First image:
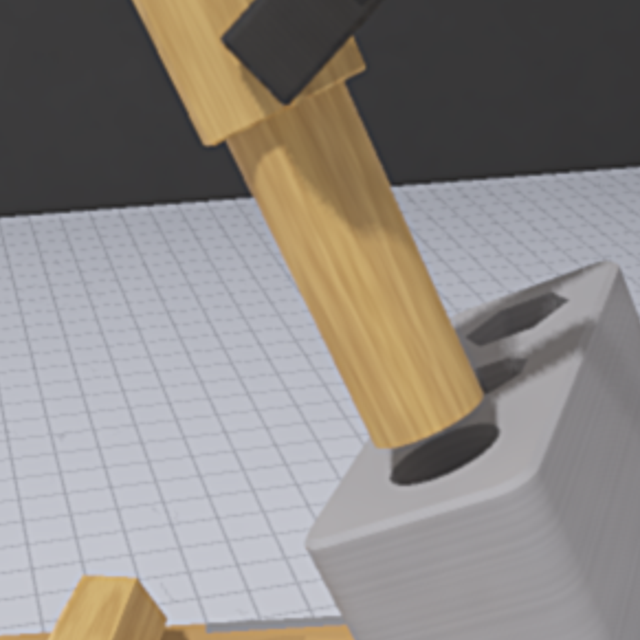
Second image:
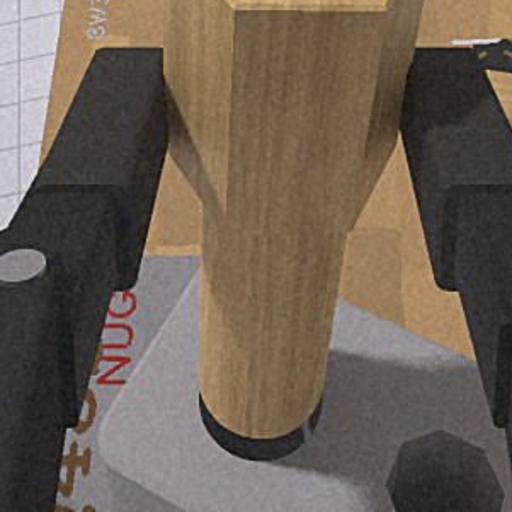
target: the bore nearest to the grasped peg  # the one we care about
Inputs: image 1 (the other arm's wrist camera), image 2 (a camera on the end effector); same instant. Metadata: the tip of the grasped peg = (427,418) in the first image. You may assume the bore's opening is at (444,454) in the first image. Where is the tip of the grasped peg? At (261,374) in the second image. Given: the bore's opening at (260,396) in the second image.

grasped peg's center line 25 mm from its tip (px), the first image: (370,294)
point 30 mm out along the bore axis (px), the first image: (376,308)
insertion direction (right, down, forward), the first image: [0.42, 0.82, 0.39]
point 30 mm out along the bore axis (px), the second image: (261,299)
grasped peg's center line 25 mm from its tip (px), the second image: (268,291)
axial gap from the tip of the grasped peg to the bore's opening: 7.5 mm
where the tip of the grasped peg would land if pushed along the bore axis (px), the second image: (260,396)
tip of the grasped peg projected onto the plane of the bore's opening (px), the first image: (444,454)

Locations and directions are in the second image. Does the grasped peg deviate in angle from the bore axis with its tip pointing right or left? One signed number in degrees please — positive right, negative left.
-3

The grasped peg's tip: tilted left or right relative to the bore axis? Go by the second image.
left

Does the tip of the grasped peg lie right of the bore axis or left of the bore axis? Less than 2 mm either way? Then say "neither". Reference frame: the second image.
neither
